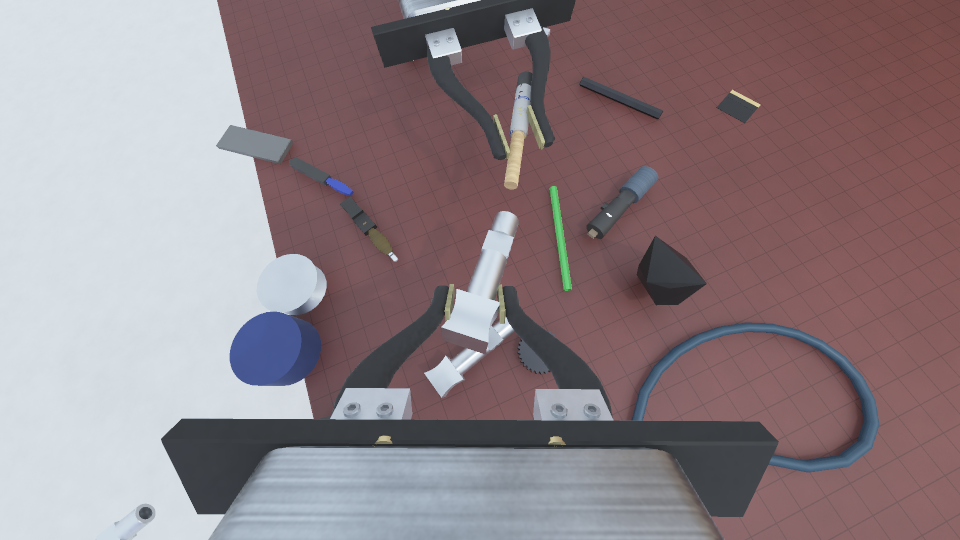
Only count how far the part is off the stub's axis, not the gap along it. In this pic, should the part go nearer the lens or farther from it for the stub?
Farther
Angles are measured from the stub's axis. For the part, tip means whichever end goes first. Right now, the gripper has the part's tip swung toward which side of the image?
Right
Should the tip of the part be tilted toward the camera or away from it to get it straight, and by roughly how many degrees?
Toward the camera, 12°
